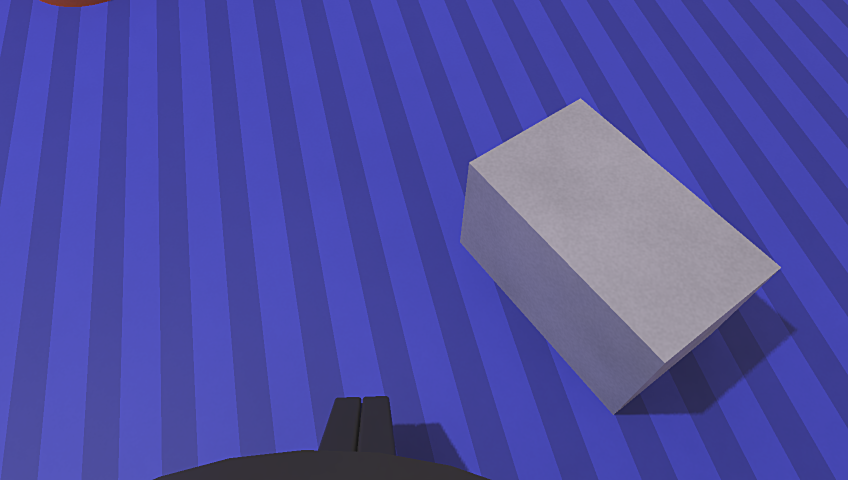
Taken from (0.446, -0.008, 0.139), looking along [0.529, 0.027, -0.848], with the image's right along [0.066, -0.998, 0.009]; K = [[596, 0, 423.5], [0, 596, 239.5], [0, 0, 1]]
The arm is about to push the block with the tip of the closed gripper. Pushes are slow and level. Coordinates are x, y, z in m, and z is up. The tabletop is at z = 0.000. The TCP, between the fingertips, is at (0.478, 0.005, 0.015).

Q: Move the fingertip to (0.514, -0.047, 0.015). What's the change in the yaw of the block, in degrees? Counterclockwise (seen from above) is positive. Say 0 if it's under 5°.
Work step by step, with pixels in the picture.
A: The push goes from (363, 425) to (600, 284).
In the picture, it goes mostly right.
The center of mass is at (596, 252). Projected to the push's height, it's at (594, 256).
The push's line passes below the center of mass.
Pushing right, below the center of mass, turns it counterclockwise.
Answer: 20

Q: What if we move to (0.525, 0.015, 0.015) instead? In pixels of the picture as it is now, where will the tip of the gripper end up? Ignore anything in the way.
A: (344, 231)

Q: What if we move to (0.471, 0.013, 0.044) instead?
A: (293, 418)

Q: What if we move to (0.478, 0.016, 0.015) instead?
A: (312, 423)

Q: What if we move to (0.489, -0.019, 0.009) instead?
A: (479, 389)
